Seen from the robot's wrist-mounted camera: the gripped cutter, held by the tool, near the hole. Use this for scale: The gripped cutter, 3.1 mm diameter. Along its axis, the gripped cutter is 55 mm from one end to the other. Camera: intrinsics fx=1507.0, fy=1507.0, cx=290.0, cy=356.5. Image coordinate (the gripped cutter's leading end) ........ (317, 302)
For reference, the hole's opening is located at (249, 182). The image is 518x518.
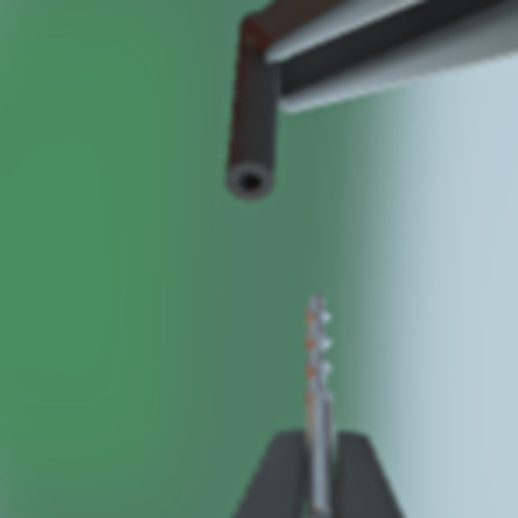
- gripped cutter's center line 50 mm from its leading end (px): (320, 495)
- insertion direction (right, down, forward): [0.03, -0.74, 0.67]
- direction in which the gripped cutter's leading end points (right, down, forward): [0.01, -0.44, 0.90]
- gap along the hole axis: 23.2 mm
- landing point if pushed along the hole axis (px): (320, 187)

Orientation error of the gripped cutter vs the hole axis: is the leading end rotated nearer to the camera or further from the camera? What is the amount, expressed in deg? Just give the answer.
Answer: further, 22°

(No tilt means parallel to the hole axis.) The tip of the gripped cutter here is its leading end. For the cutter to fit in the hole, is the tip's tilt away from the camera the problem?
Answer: Yes

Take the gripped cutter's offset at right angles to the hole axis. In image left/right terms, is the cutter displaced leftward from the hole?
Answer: No
